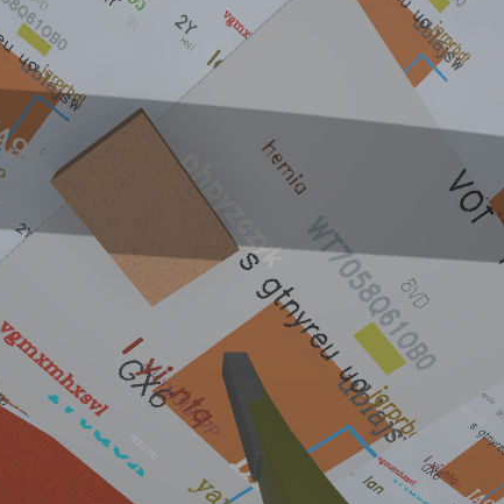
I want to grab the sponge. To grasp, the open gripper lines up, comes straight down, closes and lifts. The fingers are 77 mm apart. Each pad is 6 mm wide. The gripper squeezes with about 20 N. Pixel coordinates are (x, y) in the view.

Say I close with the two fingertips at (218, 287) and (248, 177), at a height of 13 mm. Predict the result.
It slips out as the fingers close.
